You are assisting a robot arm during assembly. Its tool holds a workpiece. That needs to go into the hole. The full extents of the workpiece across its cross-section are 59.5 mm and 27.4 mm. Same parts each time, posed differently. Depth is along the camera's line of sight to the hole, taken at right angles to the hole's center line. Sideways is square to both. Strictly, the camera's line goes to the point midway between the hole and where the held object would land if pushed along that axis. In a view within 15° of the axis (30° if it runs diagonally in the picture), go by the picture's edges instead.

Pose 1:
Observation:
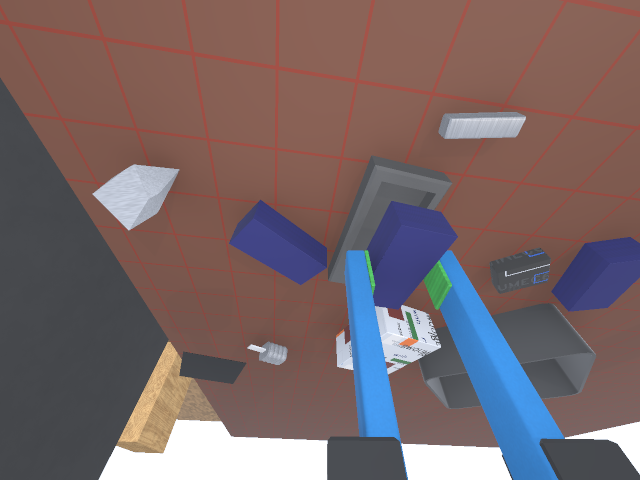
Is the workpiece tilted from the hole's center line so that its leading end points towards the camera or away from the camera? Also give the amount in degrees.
0.9° away
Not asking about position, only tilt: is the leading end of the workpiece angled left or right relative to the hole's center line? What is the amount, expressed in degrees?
0.6° left
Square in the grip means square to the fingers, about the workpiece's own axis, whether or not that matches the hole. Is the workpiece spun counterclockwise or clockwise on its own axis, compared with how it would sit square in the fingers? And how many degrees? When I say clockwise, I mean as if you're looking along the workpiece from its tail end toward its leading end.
14.2° clockwise
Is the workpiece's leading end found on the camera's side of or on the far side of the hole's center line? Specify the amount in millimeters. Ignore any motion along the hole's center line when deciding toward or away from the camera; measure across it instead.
1.2 mm to the far side
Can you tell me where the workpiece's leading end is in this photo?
(391, 248)
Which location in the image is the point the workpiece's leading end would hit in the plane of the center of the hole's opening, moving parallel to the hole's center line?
(386, 233)
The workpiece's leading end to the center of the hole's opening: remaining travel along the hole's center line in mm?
13.7 mm

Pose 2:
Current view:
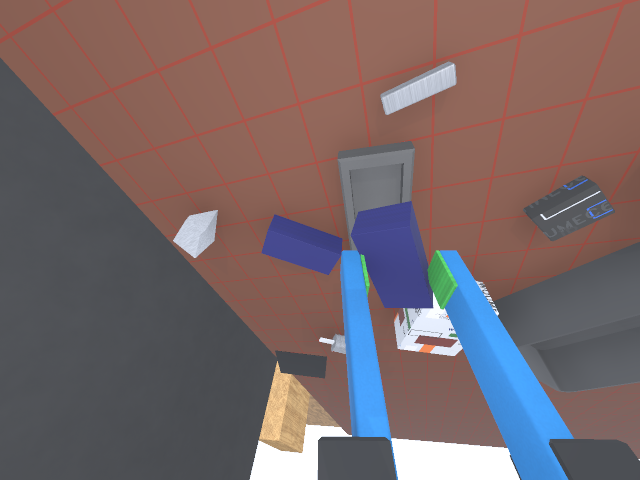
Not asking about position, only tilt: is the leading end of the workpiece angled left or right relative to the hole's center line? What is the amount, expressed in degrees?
11.6° right
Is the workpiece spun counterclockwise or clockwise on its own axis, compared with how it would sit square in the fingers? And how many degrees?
25.5° counterclockwise
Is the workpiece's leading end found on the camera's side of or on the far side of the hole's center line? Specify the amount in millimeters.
5.1 mm to the far side
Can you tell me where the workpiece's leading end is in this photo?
(397, 248)
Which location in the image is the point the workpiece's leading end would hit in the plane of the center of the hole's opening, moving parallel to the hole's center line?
(391, 214)
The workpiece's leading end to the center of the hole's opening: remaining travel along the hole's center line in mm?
33.5 mm

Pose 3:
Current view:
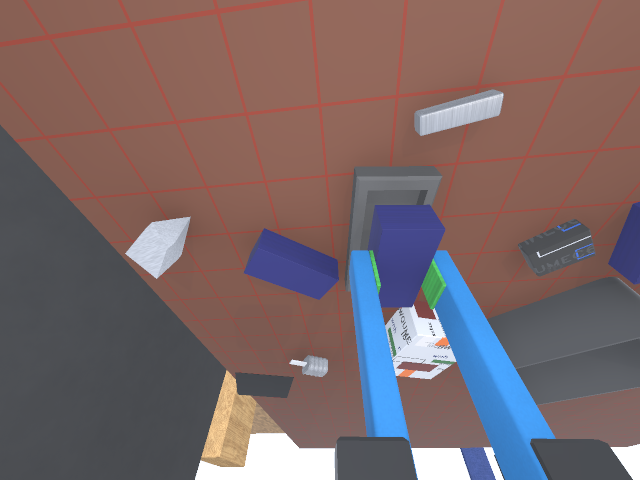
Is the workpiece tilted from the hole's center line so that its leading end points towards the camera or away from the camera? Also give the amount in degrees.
0.0°
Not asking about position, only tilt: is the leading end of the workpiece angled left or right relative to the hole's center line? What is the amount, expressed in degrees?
0.0°
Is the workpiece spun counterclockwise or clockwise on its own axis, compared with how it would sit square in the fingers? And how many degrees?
0.0°
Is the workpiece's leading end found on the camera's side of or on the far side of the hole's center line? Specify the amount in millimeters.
0.0 mm
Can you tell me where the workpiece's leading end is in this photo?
(391, 248)
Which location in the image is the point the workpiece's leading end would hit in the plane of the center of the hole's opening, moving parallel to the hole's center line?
(387, 236)
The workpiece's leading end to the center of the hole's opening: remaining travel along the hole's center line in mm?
10.9 mm

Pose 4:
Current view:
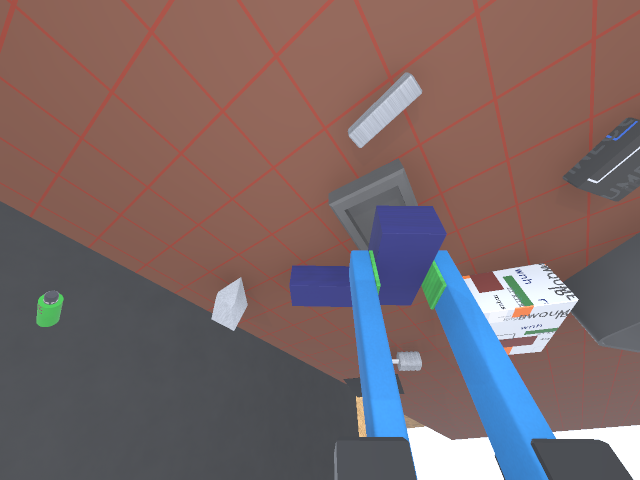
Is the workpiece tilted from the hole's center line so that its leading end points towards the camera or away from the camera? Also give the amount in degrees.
2.1° towards
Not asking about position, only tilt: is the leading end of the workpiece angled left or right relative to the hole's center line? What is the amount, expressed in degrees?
2.1° right
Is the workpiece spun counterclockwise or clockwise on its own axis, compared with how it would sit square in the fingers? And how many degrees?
0.1° counterclockwise
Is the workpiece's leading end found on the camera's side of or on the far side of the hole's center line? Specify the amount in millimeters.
3.3 mm to the camera's side
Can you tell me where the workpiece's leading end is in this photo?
(392, 247)
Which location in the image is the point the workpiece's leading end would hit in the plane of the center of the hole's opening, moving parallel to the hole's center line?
(387, 232)
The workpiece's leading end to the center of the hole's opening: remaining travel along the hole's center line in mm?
13.3 mm

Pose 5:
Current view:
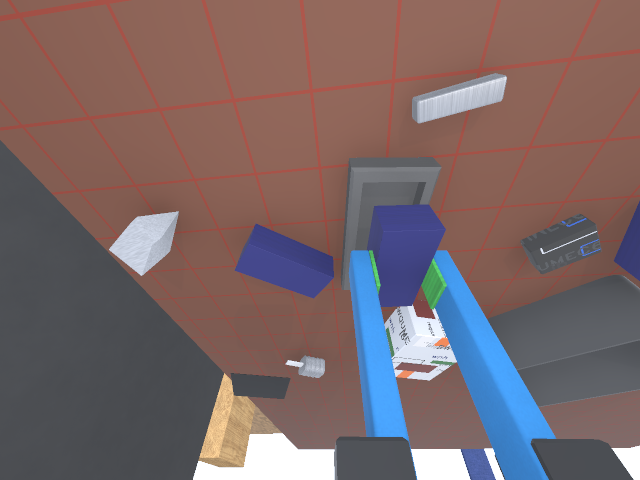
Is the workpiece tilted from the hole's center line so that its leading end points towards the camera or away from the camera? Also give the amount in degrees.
1.7° towards
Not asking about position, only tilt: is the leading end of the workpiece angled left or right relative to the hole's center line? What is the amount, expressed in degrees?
1.8° left
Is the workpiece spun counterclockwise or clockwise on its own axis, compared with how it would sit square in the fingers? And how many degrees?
0.0°
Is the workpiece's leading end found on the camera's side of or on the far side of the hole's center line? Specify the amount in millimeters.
6.8 mm to the far side
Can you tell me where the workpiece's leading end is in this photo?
(390, 248)
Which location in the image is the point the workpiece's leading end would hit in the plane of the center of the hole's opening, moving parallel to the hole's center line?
(387, 239)
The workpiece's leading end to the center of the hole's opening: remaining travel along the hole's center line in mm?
7.7 mm

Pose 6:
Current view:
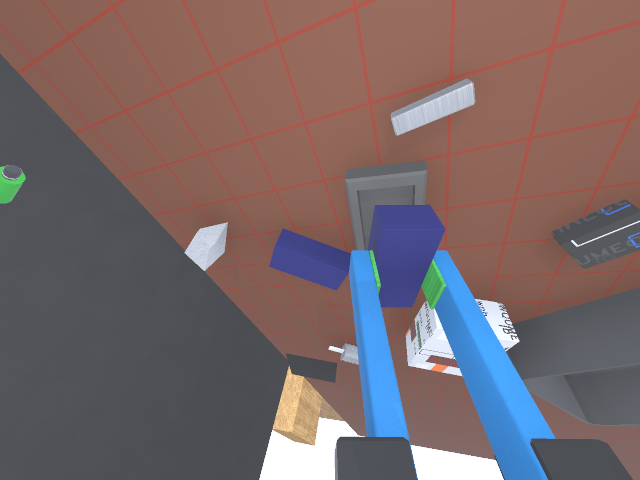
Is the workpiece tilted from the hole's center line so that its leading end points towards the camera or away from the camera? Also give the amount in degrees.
0.3° away
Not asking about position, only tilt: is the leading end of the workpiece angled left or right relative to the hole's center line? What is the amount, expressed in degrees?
10.3° left
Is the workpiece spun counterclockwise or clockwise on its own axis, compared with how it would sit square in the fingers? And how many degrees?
0.0°
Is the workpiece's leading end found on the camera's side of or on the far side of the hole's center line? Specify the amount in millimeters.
2.6 mm to the camera's side
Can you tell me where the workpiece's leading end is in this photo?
(391, 248)
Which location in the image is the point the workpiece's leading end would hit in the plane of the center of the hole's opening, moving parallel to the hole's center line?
(390, 227)
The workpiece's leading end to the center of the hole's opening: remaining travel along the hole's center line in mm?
18.9 mm
